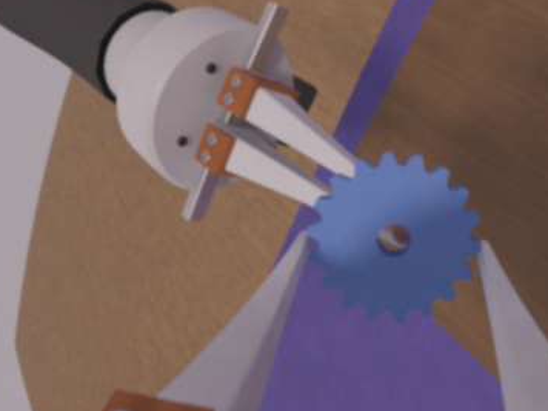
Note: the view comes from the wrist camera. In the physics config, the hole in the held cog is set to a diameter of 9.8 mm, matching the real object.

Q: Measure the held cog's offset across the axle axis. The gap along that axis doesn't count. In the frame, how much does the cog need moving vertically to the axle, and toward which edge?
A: 2 mm, toward the bottom edge
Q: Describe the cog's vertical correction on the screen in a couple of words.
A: Move it down
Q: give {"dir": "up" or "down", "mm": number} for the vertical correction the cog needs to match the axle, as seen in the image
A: {"dir": "down", "mm": 2}
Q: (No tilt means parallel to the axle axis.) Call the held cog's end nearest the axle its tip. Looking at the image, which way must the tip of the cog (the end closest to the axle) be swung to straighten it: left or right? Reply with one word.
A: right
